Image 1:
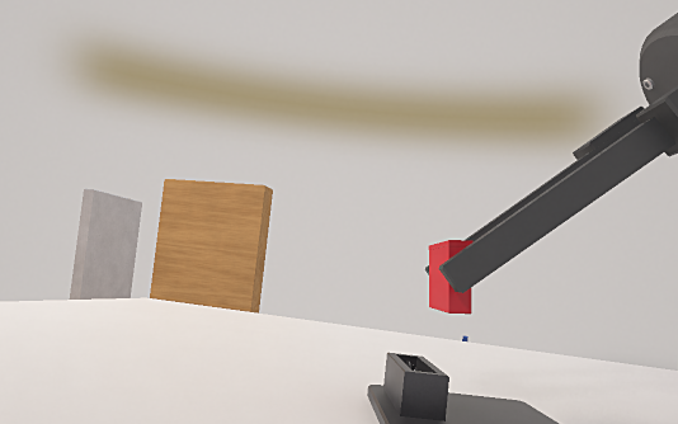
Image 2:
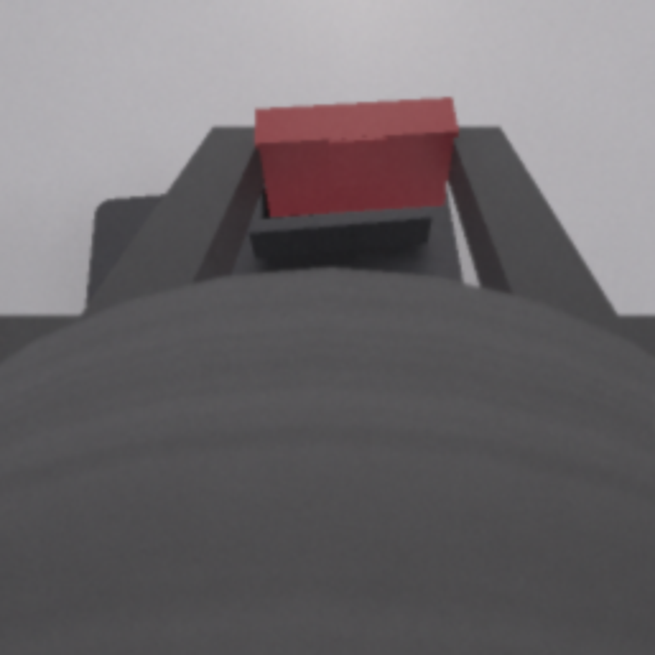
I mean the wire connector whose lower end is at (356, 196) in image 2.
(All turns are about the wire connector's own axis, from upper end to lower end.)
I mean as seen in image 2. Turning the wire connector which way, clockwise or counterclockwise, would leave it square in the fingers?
Clockwise
